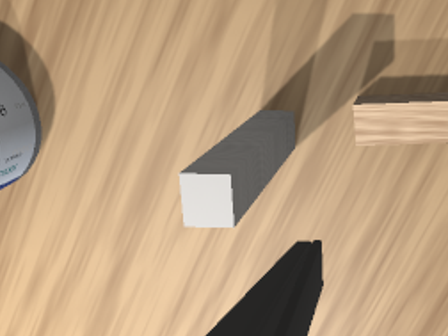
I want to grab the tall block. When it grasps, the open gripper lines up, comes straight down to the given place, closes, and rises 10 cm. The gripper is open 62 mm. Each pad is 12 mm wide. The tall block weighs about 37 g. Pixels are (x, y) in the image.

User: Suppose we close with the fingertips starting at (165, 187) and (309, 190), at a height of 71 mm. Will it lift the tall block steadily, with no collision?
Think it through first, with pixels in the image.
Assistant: Way in: clear.
The fingers overlap it by 29 mm from their tips.
Width at the pads: 18 mm
Once gripped, the pads press on it head-on.
Weight: about 37 g
Center of mass: (249, 157), 8 mm horizontally from the middle of where it's gripped
The pads can hold that.
Answer: Yes
